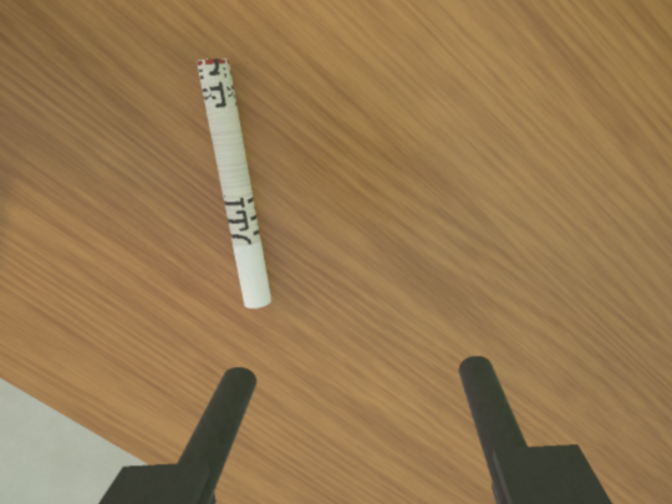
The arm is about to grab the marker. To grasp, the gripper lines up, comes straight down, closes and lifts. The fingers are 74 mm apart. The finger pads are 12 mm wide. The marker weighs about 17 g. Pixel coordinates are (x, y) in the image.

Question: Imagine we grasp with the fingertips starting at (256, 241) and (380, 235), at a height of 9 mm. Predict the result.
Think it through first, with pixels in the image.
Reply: Way in: a finger hits the marker at (244, 251).
Answer: A finger hits the marker on the way in.
